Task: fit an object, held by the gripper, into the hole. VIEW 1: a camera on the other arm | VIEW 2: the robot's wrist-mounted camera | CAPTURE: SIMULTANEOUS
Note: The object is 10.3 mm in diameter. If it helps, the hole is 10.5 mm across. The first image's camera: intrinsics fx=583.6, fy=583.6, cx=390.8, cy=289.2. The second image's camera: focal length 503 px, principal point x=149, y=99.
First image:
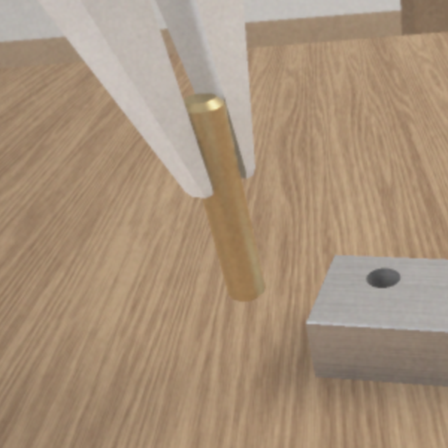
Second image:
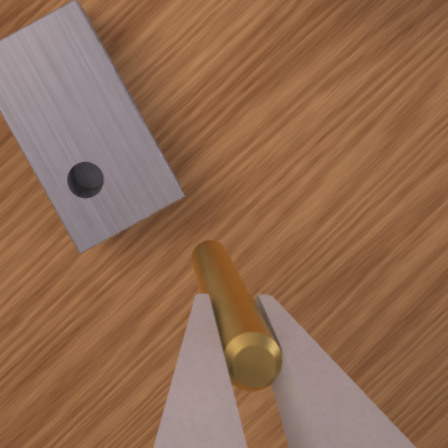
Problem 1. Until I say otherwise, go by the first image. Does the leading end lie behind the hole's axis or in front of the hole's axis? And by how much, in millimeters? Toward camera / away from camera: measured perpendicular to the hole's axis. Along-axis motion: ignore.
In front, 8.1 mm

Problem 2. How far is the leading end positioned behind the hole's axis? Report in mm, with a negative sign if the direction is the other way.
-8.1
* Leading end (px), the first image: x=247, y=293
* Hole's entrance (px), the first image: x=383, y=277
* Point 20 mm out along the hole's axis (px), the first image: x=379, y=220
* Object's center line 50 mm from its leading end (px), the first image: x=204, y=117
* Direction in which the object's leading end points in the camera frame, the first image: [0.05, 0.80, 0.59]
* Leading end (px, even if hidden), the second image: x=209, y=257
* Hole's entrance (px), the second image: x=85, y=180
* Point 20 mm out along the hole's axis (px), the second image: x=76, y=195
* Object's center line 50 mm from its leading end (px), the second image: x=248, y=353
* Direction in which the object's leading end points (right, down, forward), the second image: [-0.02, -0.02, 1.00]
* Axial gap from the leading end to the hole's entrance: 7.3 mm
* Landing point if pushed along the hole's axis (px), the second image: x=205, y=248
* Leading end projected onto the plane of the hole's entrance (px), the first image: x=253, y=314
